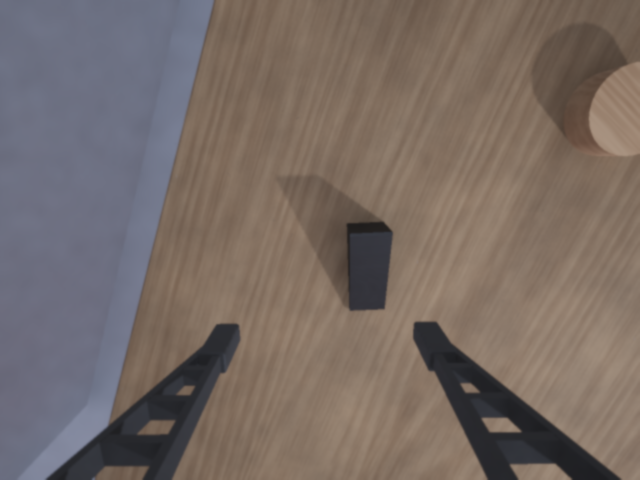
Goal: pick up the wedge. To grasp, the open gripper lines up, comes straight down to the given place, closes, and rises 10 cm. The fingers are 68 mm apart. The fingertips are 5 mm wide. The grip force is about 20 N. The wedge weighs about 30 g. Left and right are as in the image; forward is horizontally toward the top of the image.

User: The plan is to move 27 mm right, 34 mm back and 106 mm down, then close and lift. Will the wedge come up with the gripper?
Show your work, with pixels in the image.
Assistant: Open fingertips: (315, 301) and (410, 300)
Their height above the table: 15 mm
Way in: clear.
Between the pads: nothing. They close 5 mm short of it.
Answer: No
